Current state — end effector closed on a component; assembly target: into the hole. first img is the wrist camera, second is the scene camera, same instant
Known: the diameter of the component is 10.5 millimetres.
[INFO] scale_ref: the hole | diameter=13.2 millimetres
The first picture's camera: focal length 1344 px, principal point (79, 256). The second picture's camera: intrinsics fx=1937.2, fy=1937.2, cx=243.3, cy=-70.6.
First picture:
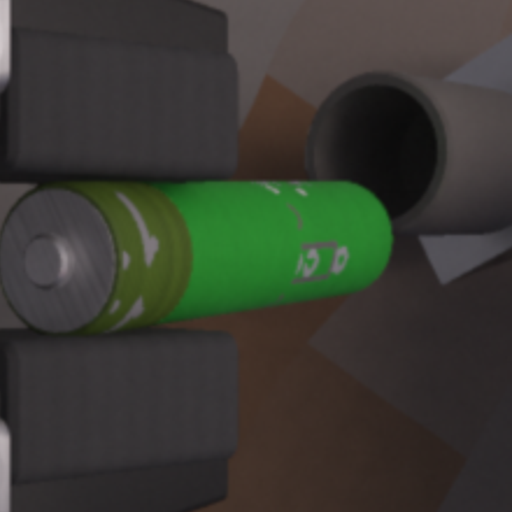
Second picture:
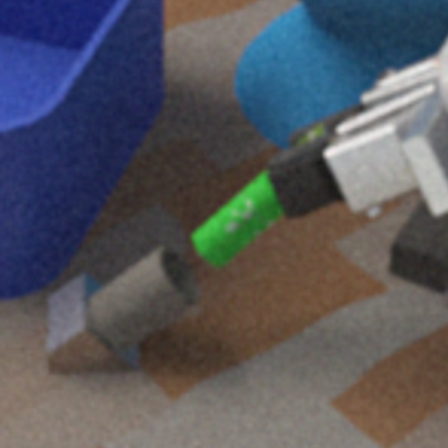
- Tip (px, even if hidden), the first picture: (339, 238)
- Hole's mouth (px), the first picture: (373, 153)
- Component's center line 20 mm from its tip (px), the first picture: (233, 246)
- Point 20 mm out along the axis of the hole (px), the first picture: (256, 145)
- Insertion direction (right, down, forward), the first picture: [0.66, -0.02, 0.75]
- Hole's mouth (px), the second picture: (180, 274)
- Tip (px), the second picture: (208, 251)
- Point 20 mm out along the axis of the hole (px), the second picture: (242, 230)
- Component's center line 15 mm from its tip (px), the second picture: (251, 213)
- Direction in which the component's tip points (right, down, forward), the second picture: [-0.70, 0.65, 0.28]
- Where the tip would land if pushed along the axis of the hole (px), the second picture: (189, 263)
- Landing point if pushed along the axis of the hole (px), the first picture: (371, 237)
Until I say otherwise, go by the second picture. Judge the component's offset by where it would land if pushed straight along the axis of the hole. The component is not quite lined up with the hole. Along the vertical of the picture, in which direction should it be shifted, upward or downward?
Downward
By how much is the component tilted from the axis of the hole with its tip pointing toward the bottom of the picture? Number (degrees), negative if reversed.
6
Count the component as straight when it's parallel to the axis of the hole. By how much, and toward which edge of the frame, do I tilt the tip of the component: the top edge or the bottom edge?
6° toward the top edge
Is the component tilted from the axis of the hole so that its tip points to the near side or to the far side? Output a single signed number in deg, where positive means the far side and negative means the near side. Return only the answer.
-1
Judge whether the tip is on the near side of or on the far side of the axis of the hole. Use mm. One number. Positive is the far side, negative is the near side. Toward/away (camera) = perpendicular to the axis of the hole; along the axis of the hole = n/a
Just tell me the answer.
8.0
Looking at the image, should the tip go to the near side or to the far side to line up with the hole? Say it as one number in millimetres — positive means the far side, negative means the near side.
-8.0
